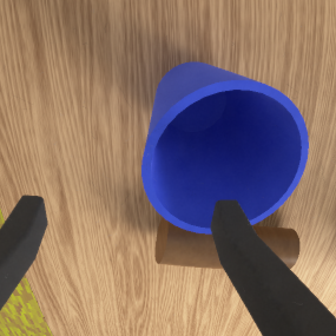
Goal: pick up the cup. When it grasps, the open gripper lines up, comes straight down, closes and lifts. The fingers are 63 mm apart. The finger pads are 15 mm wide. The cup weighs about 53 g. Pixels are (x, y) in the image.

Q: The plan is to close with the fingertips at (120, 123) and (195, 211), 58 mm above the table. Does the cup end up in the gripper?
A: No.
